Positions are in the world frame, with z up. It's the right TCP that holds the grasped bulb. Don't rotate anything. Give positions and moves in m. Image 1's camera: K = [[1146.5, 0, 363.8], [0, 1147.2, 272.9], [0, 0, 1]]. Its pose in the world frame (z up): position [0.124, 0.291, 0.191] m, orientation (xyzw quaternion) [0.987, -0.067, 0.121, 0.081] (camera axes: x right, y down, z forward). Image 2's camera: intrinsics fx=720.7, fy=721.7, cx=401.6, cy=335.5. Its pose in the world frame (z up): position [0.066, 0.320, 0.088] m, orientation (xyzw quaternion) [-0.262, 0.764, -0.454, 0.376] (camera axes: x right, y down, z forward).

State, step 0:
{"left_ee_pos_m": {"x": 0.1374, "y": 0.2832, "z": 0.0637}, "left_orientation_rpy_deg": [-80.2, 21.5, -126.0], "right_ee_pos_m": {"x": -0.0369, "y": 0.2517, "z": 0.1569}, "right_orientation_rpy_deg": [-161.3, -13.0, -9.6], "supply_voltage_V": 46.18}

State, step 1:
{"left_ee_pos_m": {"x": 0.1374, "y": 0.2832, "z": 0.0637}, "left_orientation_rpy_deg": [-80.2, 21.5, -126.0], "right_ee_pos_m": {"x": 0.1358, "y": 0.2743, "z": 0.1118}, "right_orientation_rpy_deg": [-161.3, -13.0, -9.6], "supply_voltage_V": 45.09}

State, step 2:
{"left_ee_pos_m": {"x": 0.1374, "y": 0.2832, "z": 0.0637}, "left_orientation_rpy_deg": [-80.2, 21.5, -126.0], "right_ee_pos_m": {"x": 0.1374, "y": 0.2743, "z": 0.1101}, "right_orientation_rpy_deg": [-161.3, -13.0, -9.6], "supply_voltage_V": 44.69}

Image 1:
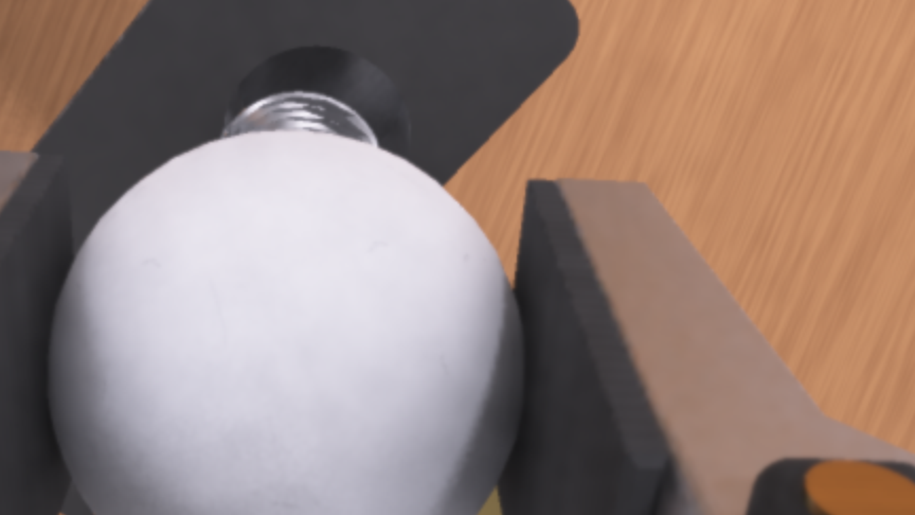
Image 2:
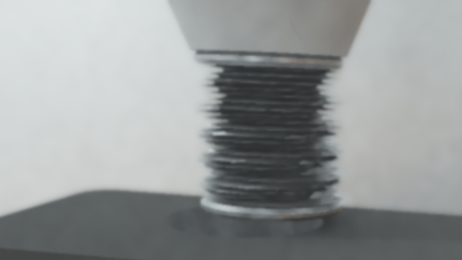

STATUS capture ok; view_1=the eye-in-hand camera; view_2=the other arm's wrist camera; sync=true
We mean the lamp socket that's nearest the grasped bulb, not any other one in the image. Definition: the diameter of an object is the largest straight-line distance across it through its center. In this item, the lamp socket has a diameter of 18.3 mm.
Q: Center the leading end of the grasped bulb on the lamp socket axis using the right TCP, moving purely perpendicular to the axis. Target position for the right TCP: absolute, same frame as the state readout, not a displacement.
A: {"x": 0.1391, "y": 0.2768, "z": 0.1114}

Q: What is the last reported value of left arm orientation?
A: [-80.2, 21.5, -126.0]
